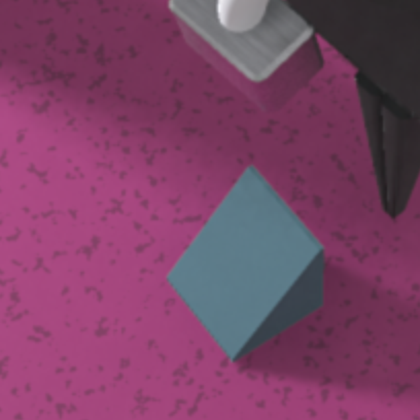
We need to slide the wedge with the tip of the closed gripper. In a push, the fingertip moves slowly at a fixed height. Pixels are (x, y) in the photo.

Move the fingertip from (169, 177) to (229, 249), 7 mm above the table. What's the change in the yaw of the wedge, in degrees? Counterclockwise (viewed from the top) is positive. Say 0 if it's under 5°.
0
